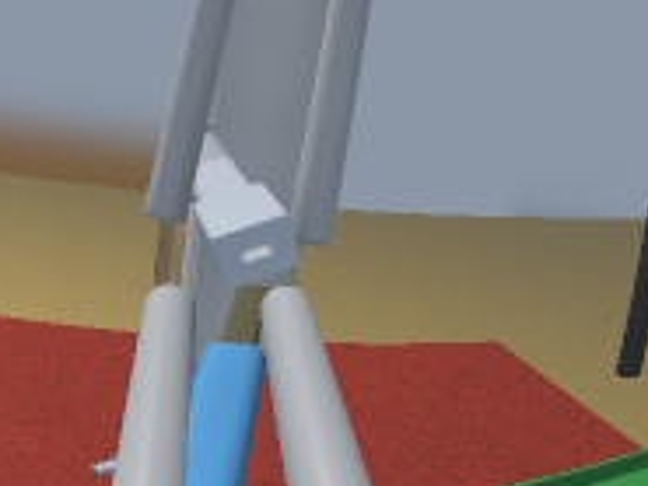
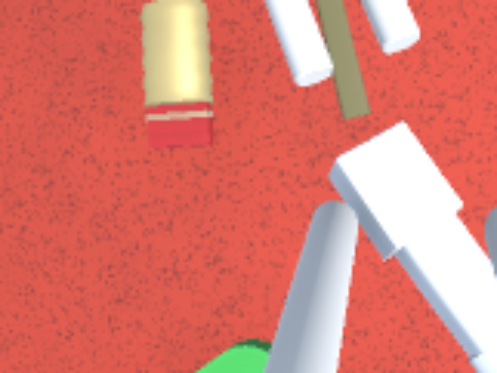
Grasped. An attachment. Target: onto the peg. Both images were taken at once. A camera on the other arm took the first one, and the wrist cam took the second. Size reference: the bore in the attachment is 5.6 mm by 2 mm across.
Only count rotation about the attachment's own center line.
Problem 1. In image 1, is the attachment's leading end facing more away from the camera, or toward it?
toward
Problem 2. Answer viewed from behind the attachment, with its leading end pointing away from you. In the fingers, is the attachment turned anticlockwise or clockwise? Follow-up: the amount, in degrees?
16 degrees clockwise
